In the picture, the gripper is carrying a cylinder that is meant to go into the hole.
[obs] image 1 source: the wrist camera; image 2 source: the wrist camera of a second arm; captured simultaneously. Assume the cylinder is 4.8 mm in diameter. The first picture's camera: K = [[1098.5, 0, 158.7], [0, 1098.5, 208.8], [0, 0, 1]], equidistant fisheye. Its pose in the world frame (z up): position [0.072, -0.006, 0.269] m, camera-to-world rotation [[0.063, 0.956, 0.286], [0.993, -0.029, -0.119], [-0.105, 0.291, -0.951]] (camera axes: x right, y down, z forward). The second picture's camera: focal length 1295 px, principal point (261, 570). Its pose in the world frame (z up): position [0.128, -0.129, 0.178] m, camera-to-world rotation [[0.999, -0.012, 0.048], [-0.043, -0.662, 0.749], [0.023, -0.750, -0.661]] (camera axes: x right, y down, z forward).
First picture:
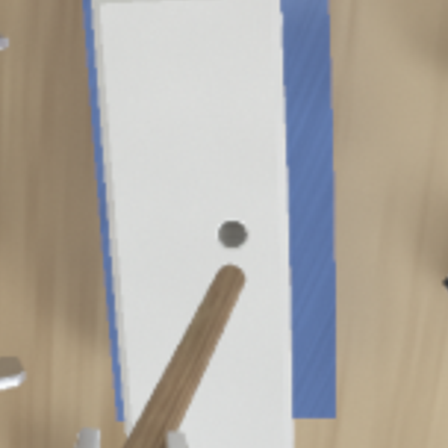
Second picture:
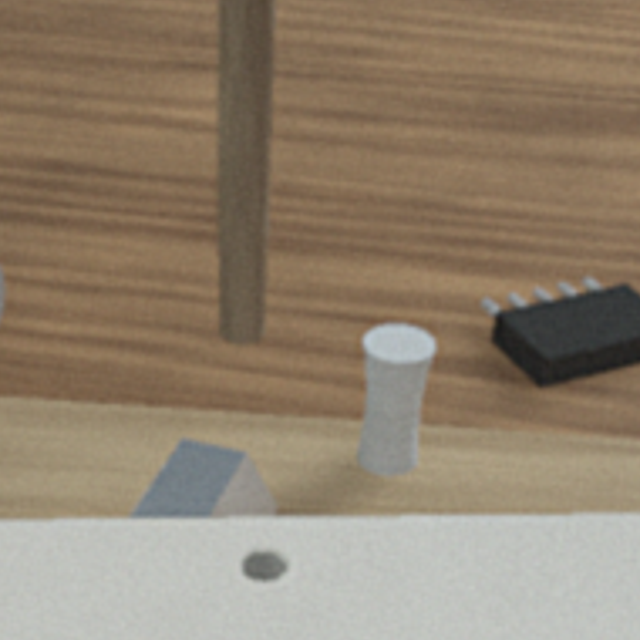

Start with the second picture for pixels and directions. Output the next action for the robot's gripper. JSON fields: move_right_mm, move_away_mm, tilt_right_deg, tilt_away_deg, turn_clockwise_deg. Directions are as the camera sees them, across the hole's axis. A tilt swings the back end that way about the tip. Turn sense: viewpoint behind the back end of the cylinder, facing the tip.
{"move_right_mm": 2.9, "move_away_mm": -1.0, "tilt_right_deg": 0, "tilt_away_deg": 7, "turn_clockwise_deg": 0}

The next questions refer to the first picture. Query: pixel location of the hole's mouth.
(232, 235)

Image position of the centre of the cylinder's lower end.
(230, 278)

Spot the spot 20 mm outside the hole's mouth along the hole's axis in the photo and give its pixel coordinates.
(227, 273)

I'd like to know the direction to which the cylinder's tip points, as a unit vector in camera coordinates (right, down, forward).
[0.23, -0.29, 0.93]

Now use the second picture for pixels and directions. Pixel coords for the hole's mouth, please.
(263, 563)

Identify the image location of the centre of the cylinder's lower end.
(241, 330)

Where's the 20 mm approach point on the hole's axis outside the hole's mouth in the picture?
(268, 421)

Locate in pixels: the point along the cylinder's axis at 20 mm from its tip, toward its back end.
(244, 151)

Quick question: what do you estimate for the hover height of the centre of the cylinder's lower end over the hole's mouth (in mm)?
30.3

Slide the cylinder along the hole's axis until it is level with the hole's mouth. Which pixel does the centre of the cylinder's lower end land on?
(238, 557)

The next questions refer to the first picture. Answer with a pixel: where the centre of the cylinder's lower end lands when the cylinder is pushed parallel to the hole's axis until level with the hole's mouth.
(237, 220)
